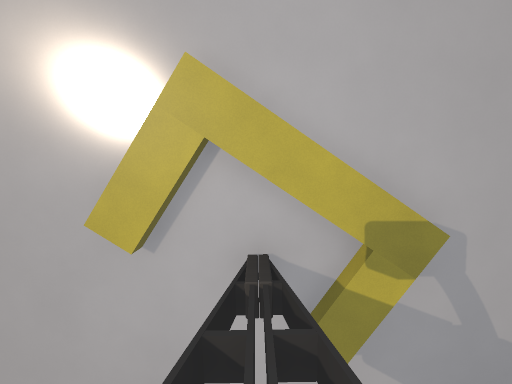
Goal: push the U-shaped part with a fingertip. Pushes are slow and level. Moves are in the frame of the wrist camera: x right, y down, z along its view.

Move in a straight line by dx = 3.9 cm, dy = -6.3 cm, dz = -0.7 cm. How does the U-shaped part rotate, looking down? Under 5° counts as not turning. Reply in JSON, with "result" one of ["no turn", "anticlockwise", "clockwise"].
{"result": "anticlockwise"}

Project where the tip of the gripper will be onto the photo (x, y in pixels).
(329, 158)

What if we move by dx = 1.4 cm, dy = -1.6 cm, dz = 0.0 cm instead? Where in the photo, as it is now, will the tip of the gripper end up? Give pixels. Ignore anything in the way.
(283, 241)

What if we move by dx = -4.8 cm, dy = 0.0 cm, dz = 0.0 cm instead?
(175, 268)

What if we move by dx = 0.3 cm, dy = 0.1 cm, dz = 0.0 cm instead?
(264, 270)
